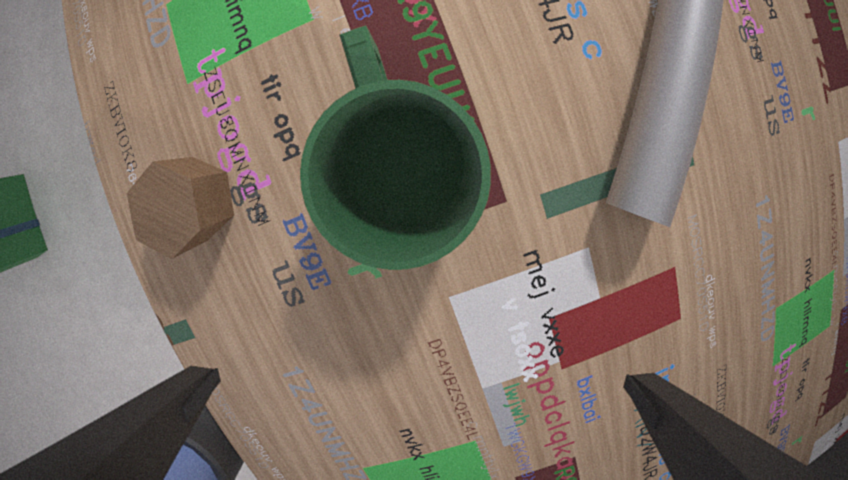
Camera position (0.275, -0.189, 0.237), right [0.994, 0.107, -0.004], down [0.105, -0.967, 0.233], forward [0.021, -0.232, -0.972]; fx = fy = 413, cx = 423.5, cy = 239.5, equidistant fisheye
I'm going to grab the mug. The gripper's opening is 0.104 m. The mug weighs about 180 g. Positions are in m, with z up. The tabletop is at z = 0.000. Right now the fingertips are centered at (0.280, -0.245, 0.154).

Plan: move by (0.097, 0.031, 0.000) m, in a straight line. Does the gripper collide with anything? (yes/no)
no

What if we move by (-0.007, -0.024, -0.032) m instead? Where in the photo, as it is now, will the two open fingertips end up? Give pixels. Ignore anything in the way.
(247, 381) and (548, 390)
